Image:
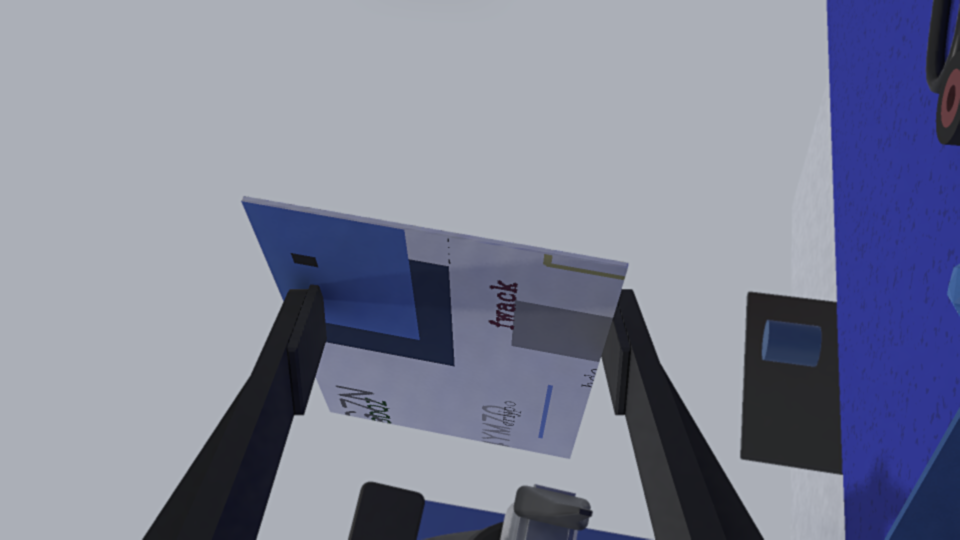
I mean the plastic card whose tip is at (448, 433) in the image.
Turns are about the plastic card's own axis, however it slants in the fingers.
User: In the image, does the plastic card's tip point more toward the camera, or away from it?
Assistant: away
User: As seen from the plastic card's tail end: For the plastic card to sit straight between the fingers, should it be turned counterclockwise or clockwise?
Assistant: counterclockwise
